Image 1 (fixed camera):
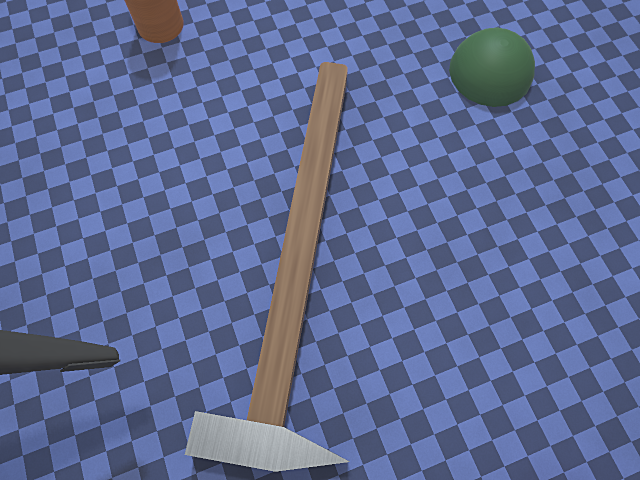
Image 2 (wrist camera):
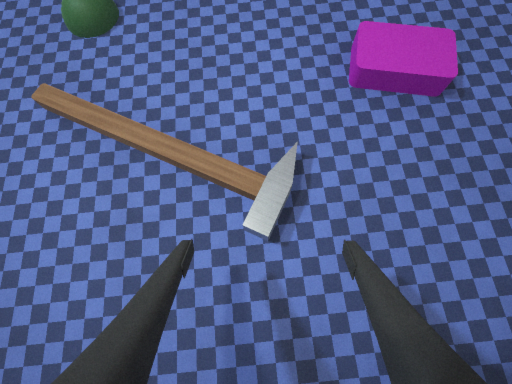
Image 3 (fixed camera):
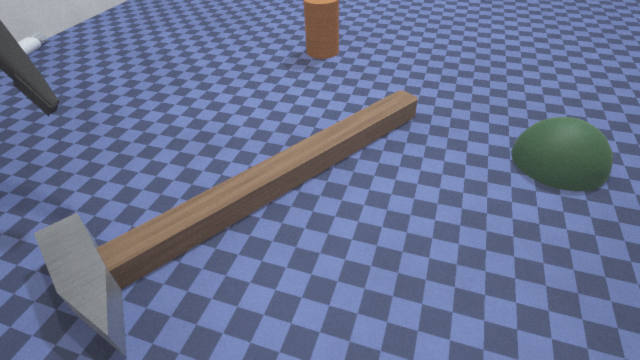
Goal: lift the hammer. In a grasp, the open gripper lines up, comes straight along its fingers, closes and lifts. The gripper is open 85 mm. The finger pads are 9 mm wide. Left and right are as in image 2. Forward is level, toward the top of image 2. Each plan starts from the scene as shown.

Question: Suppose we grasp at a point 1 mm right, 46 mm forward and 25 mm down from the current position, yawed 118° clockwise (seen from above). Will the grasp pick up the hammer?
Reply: No.

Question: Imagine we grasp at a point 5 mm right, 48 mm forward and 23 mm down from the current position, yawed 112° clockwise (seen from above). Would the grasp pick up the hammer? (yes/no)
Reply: no

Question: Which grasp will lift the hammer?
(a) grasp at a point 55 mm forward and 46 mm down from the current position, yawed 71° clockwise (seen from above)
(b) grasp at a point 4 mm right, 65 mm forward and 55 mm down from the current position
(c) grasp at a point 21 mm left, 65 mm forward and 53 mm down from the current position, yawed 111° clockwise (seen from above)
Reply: (c)

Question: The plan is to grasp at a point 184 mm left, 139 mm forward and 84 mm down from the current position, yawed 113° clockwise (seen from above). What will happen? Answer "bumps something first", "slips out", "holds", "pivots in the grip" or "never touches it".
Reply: bumps something first
